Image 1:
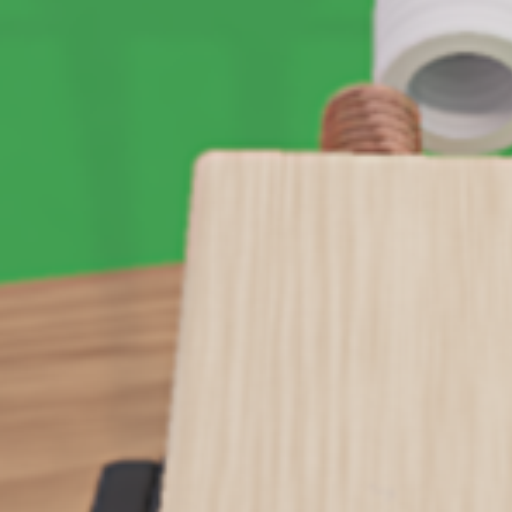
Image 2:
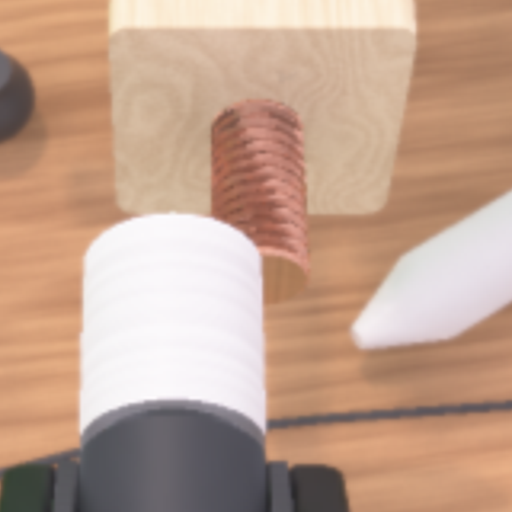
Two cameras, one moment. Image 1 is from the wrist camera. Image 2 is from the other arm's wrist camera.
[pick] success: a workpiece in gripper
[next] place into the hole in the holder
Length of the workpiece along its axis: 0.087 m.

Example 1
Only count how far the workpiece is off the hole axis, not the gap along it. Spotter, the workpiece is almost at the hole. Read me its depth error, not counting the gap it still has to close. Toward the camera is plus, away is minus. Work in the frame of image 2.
-3.3 mm
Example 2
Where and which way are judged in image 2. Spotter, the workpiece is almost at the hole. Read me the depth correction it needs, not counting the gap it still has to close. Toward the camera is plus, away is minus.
+3.3 mm
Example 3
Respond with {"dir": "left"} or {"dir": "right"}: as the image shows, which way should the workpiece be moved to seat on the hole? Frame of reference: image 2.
{"dir": "left"}
